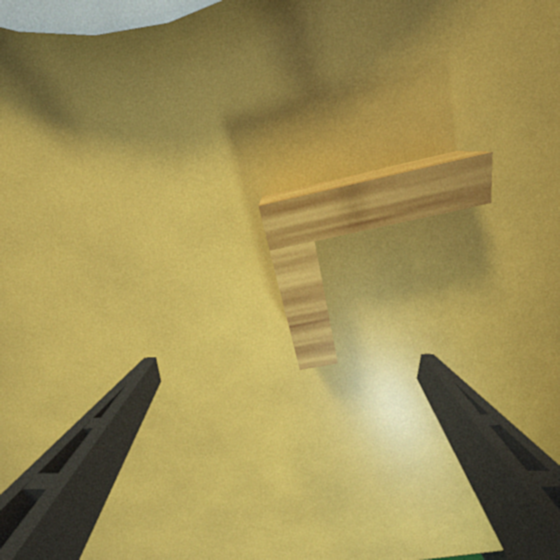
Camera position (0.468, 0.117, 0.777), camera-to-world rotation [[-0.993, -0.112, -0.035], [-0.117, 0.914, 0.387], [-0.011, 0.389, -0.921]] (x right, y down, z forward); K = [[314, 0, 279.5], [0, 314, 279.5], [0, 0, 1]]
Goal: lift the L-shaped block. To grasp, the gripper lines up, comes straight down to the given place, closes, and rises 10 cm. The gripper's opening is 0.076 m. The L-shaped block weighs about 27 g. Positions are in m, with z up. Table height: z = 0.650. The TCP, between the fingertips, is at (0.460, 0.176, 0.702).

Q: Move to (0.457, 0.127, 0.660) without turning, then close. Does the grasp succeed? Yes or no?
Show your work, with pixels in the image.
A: Open fingertips: (204, 184) and (418, 179)
Their height above the table: 0.010 m
Way in: a finger hits the L-shaped block at (441, 196).
Answer: No

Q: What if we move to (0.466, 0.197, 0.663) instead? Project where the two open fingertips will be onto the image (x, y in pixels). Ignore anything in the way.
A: (180, 349) and (355, 347)

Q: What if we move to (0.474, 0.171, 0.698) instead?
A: (116, 340) and (371, 336)

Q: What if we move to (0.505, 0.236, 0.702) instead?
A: (40, 490) and (248, 489)

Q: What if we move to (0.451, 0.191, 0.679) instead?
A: (204, 363) and (405, 360)
